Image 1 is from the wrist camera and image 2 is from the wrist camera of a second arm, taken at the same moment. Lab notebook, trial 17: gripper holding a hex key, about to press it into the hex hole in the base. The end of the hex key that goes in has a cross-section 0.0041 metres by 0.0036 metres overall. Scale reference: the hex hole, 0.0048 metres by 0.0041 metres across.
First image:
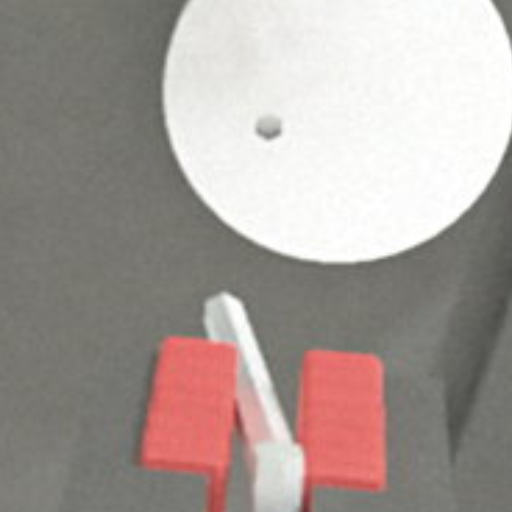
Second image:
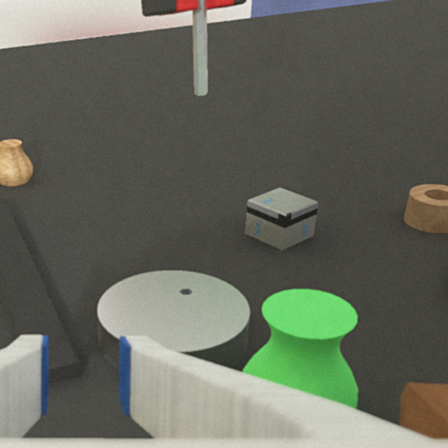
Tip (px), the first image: [222, 311]
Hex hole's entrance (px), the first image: [268, 127]
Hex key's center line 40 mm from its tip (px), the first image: [275, 469]
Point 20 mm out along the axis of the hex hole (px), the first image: [269, 164]
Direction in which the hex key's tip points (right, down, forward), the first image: [-0.08, -0.10, 0.99]
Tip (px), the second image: [201, 93]
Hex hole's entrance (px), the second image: [186, 291]
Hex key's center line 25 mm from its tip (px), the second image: [199, 9]
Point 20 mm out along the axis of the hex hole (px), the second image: [187, 241]
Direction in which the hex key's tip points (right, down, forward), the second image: [0.12, 0.75, 0.65]
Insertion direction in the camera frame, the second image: [0.05, 0.83, 0.55]
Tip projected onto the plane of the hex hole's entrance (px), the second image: [193, 284]
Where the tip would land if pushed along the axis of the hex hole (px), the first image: [233, 140]
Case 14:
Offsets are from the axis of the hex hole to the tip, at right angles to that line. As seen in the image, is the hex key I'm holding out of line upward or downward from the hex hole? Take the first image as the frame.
downward
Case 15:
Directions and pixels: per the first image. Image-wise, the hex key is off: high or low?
Low
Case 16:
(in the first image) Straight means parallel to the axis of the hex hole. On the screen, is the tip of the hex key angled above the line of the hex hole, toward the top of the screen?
No
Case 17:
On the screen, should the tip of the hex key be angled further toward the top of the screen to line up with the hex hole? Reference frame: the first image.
Yes
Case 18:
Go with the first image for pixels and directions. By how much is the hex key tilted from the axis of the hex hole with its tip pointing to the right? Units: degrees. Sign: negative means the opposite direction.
-7
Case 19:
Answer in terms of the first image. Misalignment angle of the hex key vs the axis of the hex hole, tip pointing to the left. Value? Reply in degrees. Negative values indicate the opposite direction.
7
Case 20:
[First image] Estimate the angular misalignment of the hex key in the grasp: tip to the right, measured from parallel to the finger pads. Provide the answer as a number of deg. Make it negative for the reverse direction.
-9
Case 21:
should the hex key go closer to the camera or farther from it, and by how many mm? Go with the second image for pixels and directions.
closer to the camera, 5 mm
